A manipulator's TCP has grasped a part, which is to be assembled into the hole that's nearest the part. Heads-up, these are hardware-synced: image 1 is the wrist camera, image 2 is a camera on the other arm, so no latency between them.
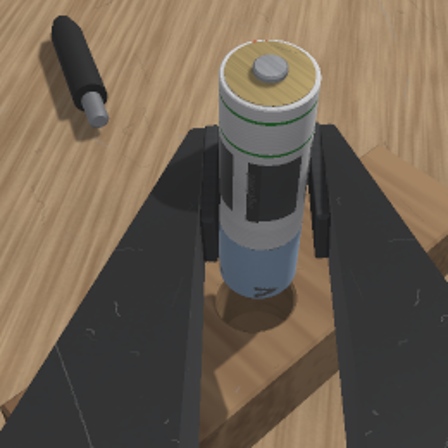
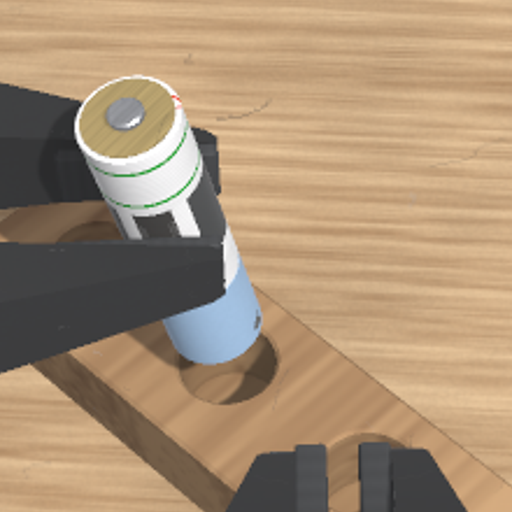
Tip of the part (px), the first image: (257, 265)
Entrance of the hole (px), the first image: (254, 297)
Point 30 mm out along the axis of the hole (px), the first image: (251, 186)
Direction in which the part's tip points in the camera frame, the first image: [-0.06, 0.65, 0.75]
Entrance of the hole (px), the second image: (227, 360)
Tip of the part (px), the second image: (216, 325)
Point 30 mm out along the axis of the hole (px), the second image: (210, 239)
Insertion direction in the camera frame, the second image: [0.01, 0.53, 0.85]
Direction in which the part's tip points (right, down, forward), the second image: [0.15, 0.47, 0.87]
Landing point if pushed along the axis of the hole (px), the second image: (222, 364)
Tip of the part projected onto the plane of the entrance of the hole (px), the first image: (258, 300)
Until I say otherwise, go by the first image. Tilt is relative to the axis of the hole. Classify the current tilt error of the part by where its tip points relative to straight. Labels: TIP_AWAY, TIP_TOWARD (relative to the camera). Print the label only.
TIP_AWAY
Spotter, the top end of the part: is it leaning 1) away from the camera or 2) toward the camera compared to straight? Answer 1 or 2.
2
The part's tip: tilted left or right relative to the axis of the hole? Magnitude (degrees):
Left, 3°
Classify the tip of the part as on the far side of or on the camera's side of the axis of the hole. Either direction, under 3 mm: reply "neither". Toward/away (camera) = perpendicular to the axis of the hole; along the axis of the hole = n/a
neither
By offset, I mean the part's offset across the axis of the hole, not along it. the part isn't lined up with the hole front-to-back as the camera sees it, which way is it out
forward, toward the camera
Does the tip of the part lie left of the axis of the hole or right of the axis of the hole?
Right
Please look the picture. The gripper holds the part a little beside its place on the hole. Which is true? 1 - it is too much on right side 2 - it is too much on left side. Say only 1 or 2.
1
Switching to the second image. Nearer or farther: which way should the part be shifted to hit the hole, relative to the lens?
Farther
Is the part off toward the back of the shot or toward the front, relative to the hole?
Toward the front
